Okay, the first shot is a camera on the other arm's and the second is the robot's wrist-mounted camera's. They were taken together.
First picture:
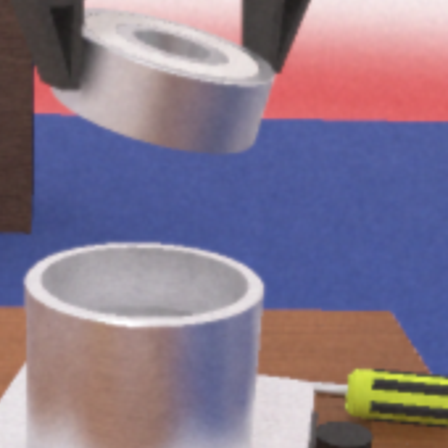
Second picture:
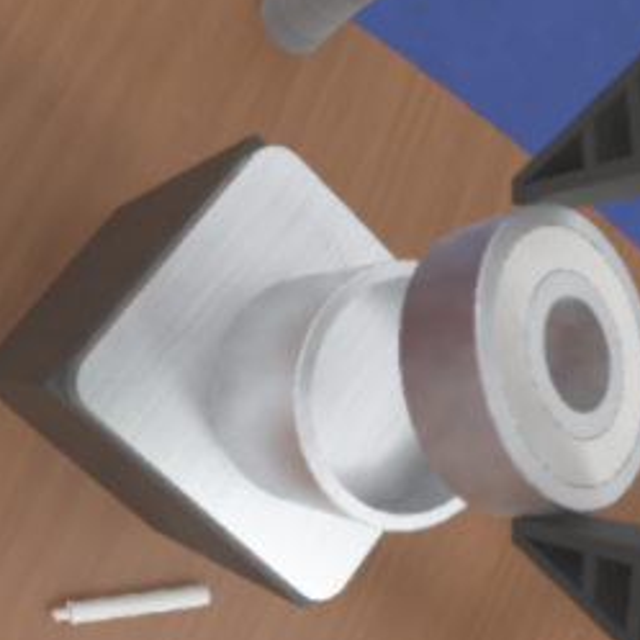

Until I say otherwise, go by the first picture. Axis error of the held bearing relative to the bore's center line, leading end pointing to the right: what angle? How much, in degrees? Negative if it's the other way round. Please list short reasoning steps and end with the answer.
Leading end at [153, 111]
10 mm back along its center line: [166, 63]
If it were straight, that would be at [155, 61]
The difference has a component of 11.4 px to the right
At about 5.04 px/mm, that's 11.4 / 5.04 = 2.3 mm
Its rear end leans asin(2.3 / 10) = 13° that way, so its leading end points to the left
Answer: -13
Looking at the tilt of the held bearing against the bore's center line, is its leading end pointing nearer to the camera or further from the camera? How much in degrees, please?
further, 4°
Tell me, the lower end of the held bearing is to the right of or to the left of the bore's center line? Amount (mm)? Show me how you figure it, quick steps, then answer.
Leading end at [153, 111], bore at [144, 279]
Gap along the axis ≈ 32.8 mm
Pushed straight in, it lands at [147, 265]
Its miss has a component of 2.5 px to the right
Scale that way ≈ 4.79 px/mm
Offset = 2.5 / 4.79 = 0.5 mm
Answer: right, 0.5 mm
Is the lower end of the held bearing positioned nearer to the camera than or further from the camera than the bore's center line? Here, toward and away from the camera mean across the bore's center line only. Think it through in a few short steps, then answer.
The first picture: leading end at [153, 111], bore at [144, 279]
The second picture: leading end at [501, 369], bore at [414, 396]
Let g be the gap along the axis, d the offset away from the first picture's camera, and s the offset to the right in the first picture
s ≈ 0.5 mm
In the first picture it looks 33.9 mm out along the axis: 0.94 g + 0.34 d = 33.9
In the second picture it looks 12.7 mm out along the axis: 0.58 g - 0.73 d + 0.38 s = 12.7
Solving: g = 32.8 mm, d = 8.9 mm
Answer: further
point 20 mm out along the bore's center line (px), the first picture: [148, 185]
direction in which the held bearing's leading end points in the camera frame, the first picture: [-0.25, 0.86, 0.45]
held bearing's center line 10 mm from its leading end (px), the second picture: [555, 358]
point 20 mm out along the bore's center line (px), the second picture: [484, 400]
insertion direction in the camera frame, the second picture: [-0.27, 0.00, 0.96]
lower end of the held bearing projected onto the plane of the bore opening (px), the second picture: [381, 368]
